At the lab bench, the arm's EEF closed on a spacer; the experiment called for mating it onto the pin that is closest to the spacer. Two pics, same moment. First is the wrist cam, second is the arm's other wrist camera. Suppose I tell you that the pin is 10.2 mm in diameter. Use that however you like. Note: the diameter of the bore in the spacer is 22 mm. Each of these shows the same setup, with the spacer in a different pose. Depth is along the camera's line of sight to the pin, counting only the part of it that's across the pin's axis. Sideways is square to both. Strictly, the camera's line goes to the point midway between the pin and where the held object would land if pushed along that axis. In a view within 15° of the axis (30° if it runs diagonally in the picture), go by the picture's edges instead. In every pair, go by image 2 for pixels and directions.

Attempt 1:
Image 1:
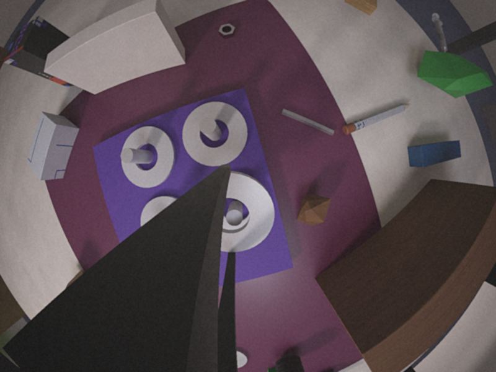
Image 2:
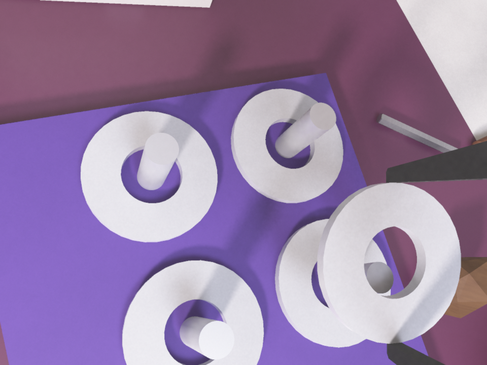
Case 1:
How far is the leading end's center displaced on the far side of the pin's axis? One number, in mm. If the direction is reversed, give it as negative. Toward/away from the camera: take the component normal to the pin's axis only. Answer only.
-1.6
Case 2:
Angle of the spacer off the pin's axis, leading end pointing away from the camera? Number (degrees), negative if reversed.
2.1
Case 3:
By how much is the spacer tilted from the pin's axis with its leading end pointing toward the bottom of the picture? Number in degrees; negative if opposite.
-12.9
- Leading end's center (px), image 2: (387,260)

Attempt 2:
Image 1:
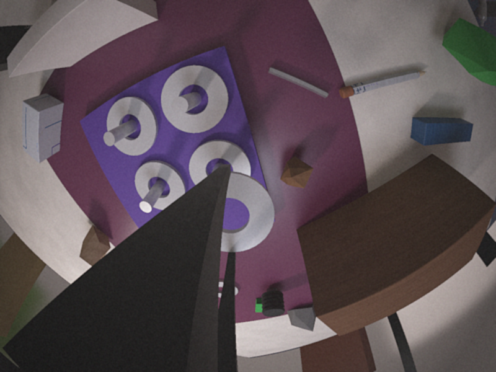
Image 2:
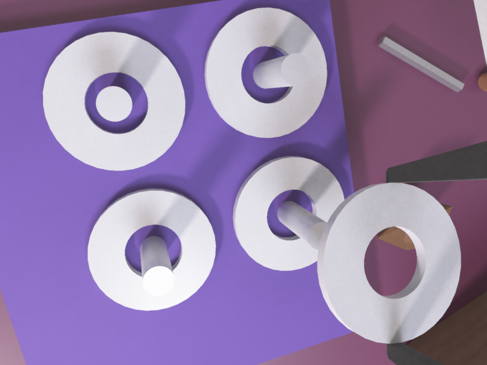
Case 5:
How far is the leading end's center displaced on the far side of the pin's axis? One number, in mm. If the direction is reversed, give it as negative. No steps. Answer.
11.8
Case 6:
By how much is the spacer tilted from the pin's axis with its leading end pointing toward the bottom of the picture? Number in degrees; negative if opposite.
10.9
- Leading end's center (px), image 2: (387,260)

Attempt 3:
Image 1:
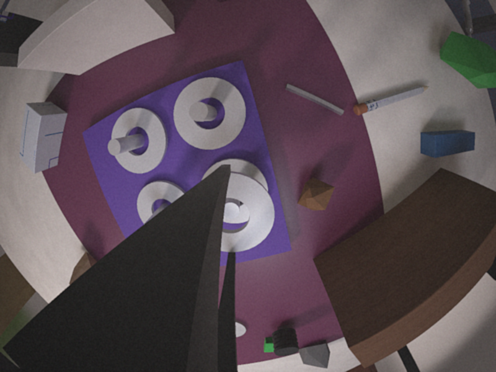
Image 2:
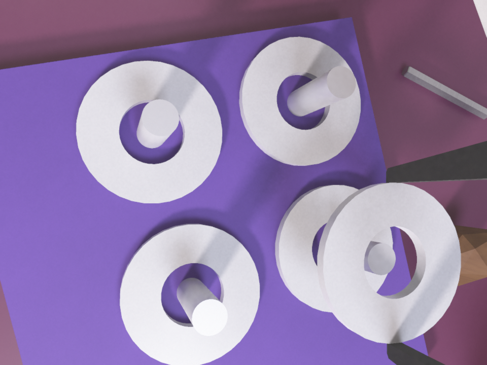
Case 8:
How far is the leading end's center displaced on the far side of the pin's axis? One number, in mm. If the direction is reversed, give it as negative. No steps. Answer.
0.0
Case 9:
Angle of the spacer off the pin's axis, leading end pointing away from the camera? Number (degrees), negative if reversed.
0.0
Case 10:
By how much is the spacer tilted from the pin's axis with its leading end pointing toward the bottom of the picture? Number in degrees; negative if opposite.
0.0
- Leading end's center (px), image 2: (387,260)

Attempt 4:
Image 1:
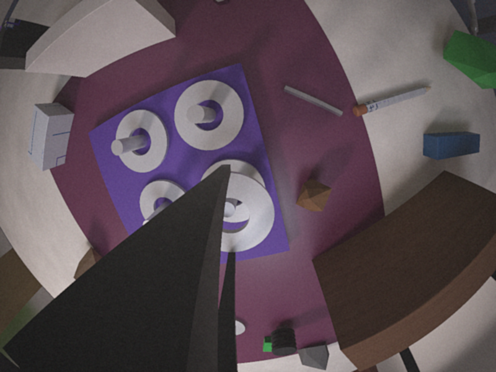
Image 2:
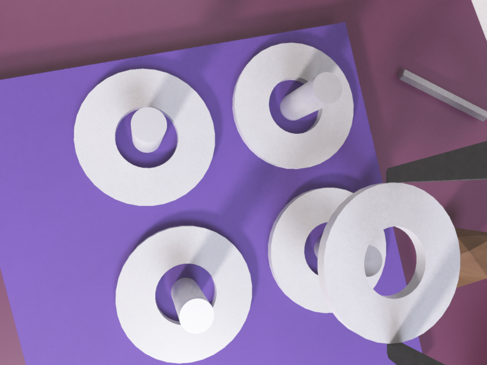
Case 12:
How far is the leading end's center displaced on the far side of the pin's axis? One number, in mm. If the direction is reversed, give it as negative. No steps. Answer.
2.6
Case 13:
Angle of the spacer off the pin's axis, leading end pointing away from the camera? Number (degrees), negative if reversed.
-3.1
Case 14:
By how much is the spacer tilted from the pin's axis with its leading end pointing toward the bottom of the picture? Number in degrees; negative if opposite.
0.9
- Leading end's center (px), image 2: (387,260)
